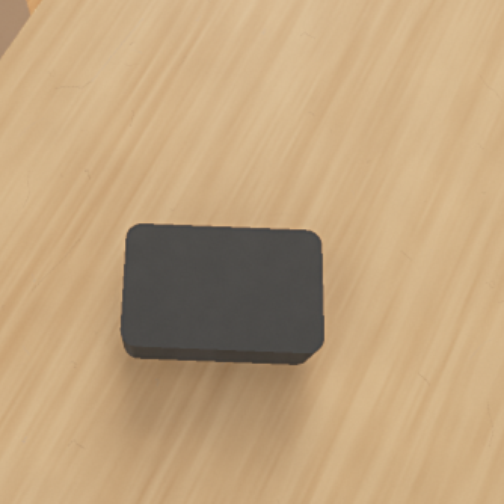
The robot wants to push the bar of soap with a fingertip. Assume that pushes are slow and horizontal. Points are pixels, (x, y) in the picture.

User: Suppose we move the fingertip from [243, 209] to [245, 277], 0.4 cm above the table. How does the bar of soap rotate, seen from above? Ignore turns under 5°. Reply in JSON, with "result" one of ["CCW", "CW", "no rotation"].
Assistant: {"result": "CW"}

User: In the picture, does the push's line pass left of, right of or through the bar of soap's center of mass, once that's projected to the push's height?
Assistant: Right of it

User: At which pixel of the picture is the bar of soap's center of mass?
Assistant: [220, 295]

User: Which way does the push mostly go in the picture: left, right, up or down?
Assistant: down
